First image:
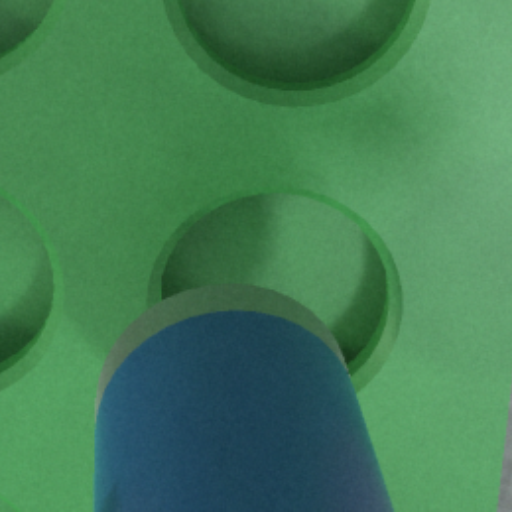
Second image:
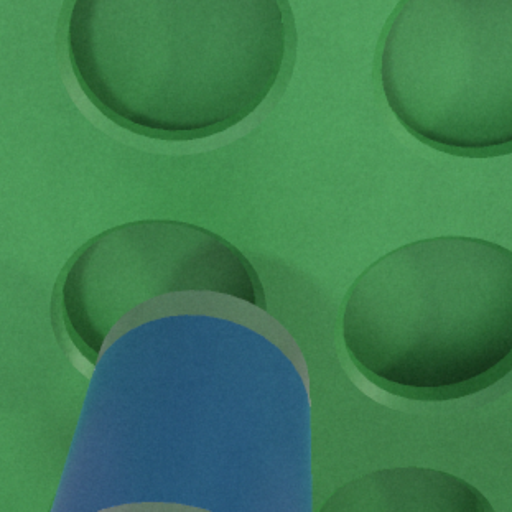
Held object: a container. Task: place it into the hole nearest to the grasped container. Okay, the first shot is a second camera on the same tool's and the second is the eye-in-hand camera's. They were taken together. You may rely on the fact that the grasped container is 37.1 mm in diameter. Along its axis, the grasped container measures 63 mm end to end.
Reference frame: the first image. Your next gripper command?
Tilt the container's rear end 6° left and 2° to the near side, pivoting on its leading end. Move the container 8.1 mm right and 2.2 mm to the near side. Then slide it straight in.
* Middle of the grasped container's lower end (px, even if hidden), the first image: (222, 389)
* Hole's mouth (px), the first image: (274, 306)
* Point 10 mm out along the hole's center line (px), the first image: (275, 337)
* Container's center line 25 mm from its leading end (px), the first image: (239, 502)
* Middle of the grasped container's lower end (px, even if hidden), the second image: (202, 376)
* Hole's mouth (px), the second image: (158, 313)
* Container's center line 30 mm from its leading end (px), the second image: (185, 500)
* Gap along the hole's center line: 21.3 mm
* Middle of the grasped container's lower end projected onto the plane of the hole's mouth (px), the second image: (200, 304)
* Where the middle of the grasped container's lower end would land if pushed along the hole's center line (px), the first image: (225, 318)

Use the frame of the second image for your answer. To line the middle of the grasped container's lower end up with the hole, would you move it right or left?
Left

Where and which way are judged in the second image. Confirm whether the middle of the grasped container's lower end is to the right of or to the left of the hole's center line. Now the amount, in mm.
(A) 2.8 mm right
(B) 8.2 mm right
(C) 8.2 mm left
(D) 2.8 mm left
B
